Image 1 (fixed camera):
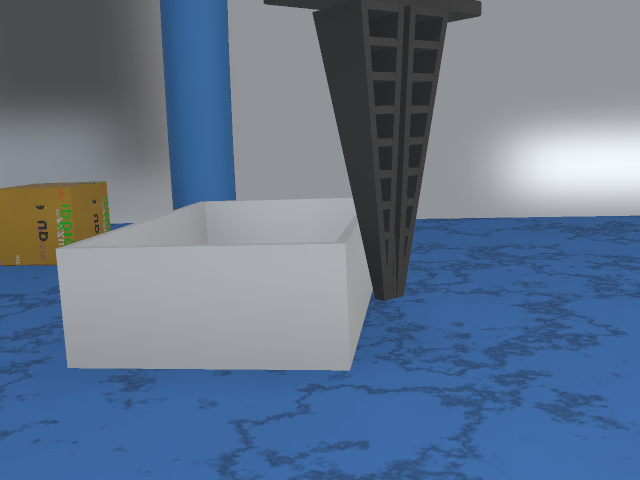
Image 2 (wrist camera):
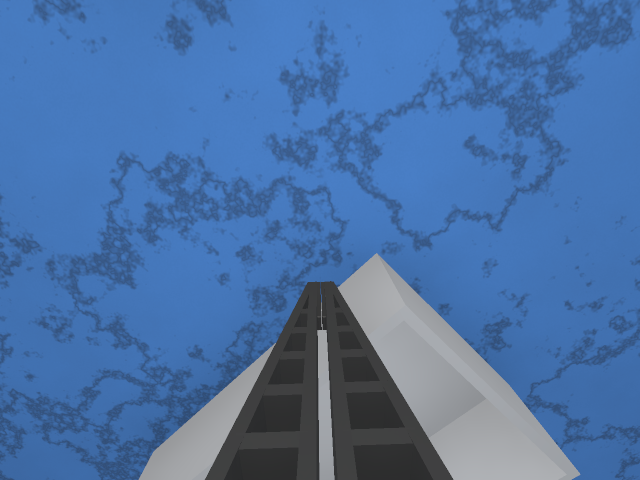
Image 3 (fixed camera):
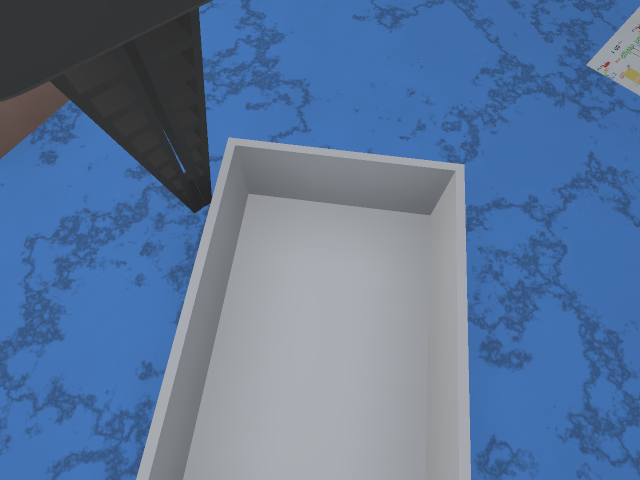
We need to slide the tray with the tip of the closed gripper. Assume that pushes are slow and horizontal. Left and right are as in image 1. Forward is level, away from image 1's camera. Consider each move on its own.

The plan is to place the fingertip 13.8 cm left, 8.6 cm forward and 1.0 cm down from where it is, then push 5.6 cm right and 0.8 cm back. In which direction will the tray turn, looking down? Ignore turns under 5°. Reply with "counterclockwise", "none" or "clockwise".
none

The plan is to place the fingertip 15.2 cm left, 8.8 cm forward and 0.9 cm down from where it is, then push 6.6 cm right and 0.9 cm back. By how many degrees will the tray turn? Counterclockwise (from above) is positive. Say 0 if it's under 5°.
0

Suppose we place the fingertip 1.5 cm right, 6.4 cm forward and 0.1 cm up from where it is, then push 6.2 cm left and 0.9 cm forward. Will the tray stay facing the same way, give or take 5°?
Yes.
